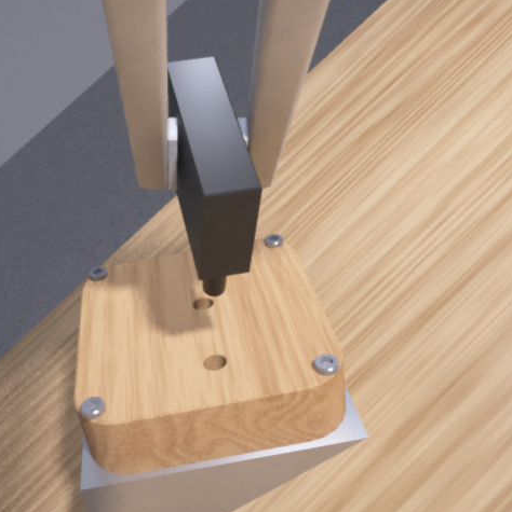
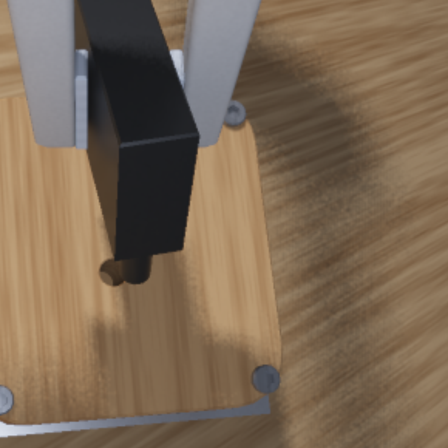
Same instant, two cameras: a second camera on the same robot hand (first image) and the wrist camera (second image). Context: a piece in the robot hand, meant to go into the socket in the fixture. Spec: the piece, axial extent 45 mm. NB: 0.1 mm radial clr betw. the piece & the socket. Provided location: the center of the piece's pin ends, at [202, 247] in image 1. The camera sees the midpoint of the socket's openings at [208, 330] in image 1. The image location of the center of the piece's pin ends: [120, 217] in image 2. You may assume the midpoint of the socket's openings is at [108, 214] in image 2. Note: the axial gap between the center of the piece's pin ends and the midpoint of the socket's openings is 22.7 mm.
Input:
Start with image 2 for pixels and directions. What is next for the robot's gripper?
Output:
Tilt the piece's rear end 9° right and 23° toward the bottom of the picture, pivoting on its leading end. Turn it 4° clockwise, as seen from its rear end. Shift the piece 2 mm right and 6 mm toward the top of the picture. Then guide it straight in.
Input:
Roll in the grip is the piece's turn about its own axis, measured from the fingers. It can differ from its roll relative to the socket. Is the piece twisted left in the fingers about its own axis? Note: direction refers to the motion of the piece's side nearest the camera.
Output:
No
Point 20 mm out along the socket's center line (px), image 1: [197, 269]
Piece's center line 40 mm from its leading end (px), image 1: [208, 138]
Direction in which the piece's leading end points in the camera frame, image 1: [0.00, 0.60, 0.80]
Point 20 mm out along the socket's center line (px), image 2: [127, 190]
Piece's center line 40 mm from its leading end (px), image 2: [127, 67]
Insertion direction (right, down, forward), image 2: [-0.17, 0.23, 0.96]
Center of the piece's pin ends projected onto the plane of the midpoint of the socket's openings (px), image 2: [99, 242]
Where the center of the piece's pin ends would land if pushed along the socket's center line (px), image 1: [214, 315]
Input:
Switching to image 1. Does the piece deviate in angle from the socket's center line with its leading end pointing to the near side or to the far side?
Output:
Far side
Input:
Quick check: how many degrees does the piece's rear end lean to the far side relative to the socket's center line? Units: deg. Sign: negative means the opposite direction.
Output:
-24
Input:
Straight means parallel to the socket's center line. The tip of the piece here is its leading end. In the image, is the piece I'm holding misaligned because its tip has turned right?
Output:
No
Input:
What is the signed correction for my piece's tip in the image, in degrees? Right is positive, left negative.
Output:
7°
